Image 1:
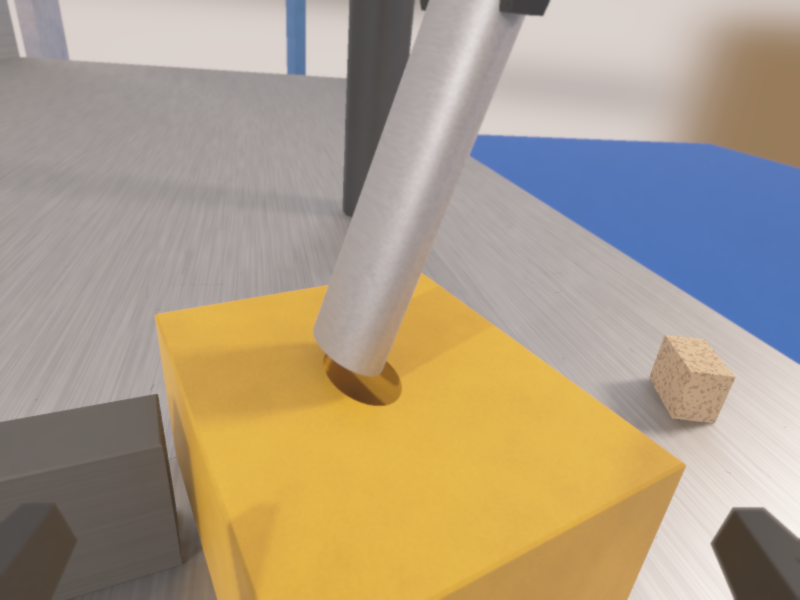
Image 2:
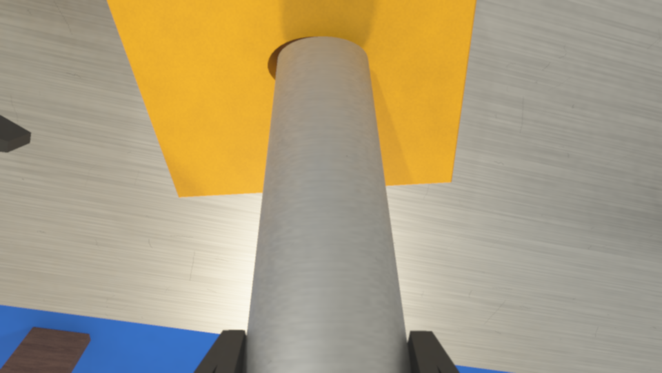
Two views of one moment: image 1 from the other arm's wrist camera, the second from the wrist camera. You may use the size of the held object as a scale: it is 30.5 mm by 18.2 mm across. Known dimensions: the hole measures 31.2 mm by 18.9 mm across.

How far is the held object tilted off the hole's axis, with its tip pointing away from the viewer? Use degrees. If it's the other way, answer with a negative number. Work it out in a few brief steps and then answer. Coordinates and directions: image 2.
If it were straight, the held object would be seen about 15° from end-on
It's seen about 34° from end-on
Its rear end leans 34 - 15 = 19° away from the viewer, so its tip points toward the viewer
Answer: -19
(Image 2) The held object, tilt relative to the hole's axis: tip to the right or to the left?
Left
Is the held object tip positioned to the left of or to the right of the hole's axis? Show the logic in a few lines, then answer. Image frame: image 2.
Tip at [323, 61], hole at [311, 64]
Gap along the axis ≈ 6.5 mm
Pushed straight in, it lands at [323, 56]
Its miss has a component of 11.2 px to the right
Scale that way ≈ 2.83 px/mm
Offset = 11.2 / 2.83 = 4.0 mm
Answer: Right
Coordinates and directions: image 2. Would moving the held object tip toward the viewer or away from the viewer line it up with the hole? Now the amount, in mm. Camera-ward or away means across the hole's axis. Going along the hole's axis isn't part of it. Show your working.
Image 2: tip at [323, 61], hole at [311, 64]
Image 1: tip at [347, 347], hole at [361, 372]
Let g be the gap along the axis, d the offset away from image 2's camera, and s the offset to the right in image 2
s ≈ 4.0 mm
In image 2 it looks -1.8 mm out along the axis: 0.27 g + 0.96 d - 0.05 s = -1.8
In image 1 it looks 6.9 mm out along the axis: 0.82 g + 0.17 d + 0.55 s = 6.9
Solving: g = 6.5 mm, d = -3.5 mm
Answer: Away, 3.5 mm
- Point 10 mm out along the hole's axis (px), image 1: [363, 342]
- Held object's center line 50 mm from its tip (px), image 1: [411, 175]
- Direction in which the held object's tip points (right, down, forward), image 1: [-0.36, 0.89, 0.27]
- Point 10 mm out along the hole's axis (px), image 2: [309, 73]
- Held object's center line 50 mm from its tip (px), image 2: [324, 177]
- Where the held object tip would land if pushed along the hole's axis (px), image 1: [346, 366]
